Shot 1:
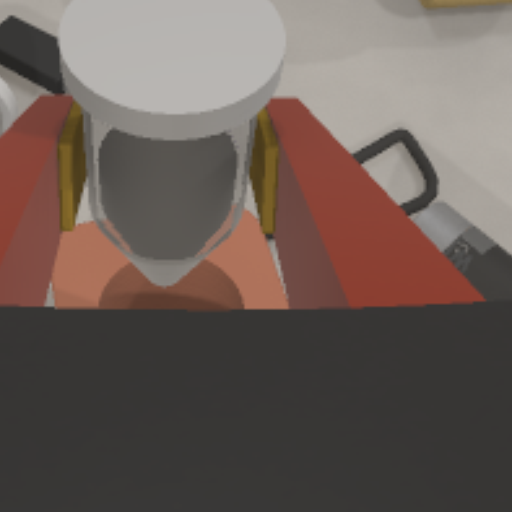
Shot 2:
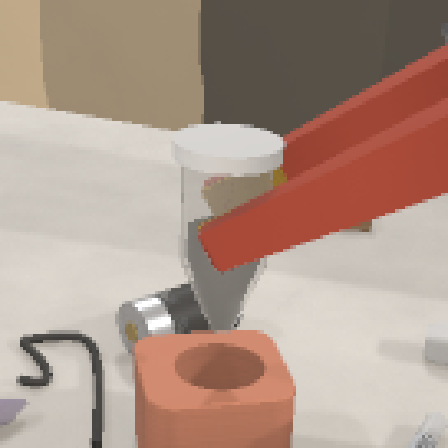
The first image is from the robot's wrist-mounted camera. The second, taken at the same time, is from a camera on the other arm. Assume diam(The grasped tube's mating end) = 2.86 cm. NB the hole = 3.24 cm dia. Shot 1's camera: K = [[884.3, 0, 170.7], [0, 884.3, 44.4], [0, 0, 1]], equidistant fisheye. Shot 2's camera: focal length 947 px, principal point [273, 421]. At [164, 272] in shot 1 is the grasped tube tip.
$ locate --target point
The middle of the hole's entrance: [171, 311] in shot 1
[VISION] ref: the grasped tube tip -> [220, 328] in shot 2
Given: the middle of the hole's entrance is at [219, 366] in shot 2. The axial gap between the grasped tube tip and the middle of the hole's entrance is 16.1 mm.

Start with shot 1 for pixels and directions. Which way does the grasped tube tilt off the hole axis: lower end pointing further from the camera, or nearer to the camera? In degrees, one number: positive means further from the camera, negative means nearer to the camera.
0
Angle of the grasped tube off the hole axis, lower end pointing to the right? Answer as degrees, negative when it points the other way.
-1
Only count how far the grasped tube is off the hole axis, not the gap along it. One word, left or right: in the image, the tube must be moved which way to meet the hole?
right
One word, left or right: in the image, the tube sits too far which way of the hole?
left
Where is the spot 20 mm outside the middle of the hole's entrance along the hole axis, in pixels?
[173, 261]
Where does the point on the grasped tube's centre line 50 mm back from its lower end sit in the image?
[169, 103]
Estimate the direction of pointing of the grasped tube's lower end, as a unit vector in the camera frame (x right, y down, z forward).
[-0.02, 0.74, 0.67]
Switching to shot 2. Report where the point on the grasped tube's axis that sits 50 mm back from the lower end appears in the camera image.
[226, 189]
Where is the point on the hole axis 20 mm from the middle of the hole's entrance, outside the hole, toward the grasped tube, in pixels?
[221, 316]
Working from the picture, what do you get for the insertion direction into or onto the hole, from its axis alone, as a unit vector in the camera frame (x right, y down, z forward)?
[-0.06, 0.83, 0.56]
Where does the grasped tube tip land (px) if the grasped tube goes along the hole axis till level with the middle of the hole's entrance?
[219, 368]
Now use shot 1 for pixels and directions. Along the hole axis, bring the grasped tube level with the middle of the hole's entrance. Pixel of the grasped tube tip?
[163, 311]
